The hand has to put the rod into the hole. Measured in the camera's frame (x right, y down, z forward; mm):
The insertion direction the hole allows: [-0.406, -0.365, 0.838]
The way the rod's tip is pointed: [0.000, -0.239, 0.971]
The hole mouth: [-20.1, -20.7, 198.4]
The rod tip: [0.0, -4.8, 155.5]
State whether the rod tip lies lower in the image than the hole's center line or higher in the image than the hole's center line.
Higher
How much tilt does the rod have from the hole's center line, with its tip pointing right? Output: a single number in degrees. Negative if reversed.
23.6
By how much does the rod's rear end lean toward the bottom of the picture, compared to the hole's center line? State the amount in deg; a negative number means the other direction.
-9.7
